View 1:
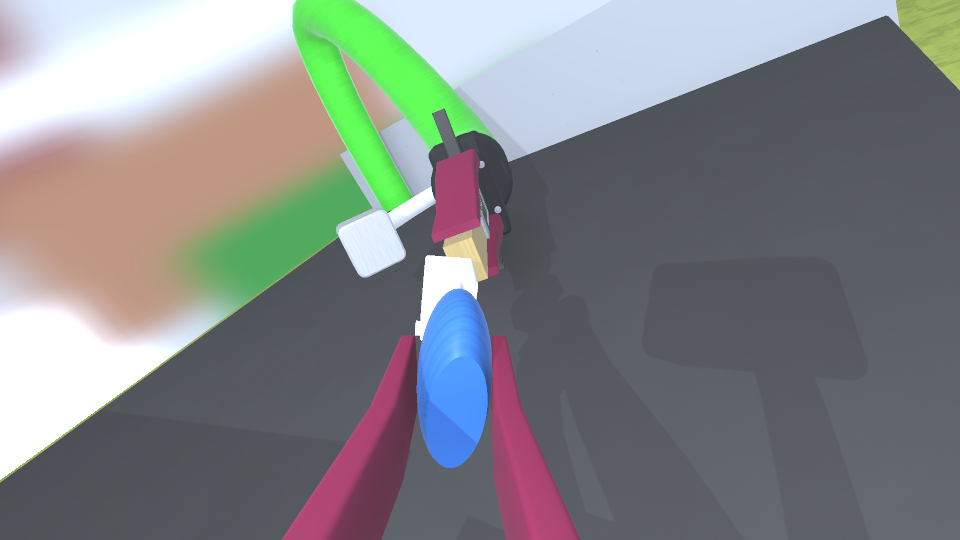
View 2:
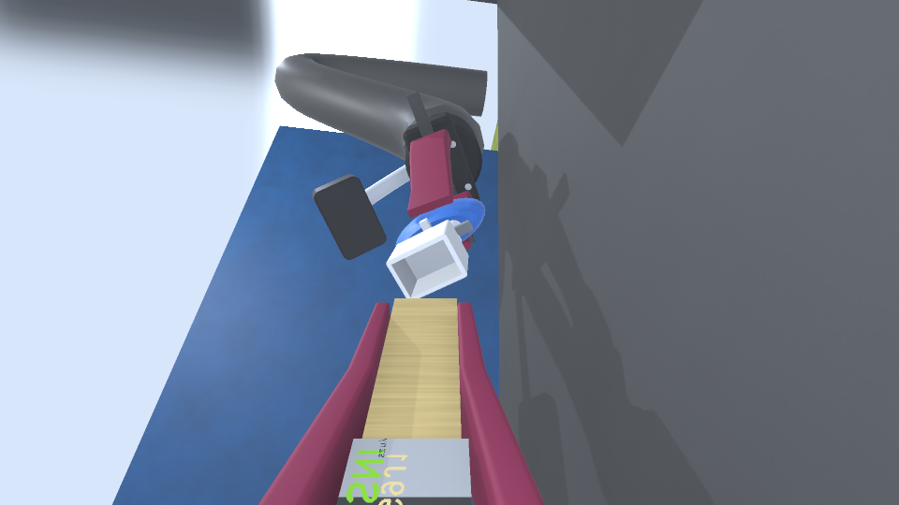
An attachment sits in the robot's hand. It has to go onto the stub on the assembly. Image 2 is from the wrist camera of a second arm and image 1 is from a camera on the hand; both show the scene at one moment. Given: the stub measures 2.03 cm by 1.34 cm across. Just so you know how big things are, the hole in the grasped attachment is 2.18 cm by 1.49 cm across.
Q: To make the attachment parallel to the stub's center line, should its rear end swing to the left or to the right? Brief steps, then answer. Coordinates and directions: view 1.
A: Leading end at (446, 286)
50 mm back along its center line: (452, 359)
If it were straight, that would be at (434, 355)
The difference has a component of 18.1 px to the right
At about 3.38 px/mm, that's 18.1 / 3.38 = 5.4 mm
Its rear end leans asin(5.4 / 50) = 6° that way, so its leading end points to the left
=> Left

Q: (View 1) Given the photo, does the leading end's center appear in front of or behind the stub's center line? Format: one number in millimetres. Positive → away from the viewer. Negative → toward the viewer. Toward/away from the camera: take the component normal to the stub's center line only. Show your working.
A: View 1: leading end at (446, 286), stub at (465, 263)
View 2: leading end at (426, 269), stub at (426, 315)
Let g be the gap along the axis, d the offset away from view 1's camera, and s the offset to the right in view 1
s ≈ -6.7 mm
In view 1 it looks 9.7 mm out along the axis: 0.36 g + 0.93 d + 0.04 s = 9.7
In view 2 it looks 16.9 mm out along the axis: 0.53 g + 0.48 d - 0.7 s = 16.9
Solving: g = 20.5 mm, d = 2.8 mm
=> 2.8

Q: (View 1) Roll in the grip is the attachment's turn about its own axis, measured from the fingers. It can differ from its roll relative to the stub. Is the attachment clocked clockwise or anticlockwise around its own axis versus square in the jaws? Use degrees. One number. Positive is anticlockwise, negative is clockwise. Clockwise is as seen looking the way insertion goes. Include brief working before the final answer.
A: Across its leading end, its midline runs from (423, 284) to (469, 287)
Square in the fingers, that would run from (423, 287) to (469, 285)
So it's rolled about 7° clockwise
=> -7

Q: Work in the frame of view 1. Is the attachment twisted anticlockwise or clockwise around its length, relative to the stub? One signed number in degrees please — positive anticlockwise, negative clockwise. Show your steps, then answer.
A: Across its leading end, its midline runs from (423, 284) to (469, 287)
Matched to the stub, that would run from (424, 294) to (468, 277)
So it's rolled about 28° clockwise
=> -28

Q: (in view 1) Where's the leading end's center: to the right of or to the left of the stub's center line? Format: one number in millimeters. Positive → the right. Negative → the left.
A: -6.7

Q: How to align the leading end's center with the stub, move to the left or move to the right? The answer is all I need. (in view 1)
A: Right
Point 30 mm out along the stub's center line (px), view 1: (463, 292)
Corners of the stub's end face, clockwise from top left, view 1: (442, 247), (471, 237), (488, 278), (460, 287)
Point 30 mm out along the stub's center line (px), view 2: (430, 275)
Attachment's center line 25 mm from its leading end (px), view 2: (433, 248)
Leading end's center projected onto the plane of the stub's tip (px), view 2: (423, 296)
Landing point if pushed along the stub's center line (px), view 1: (449, 267)
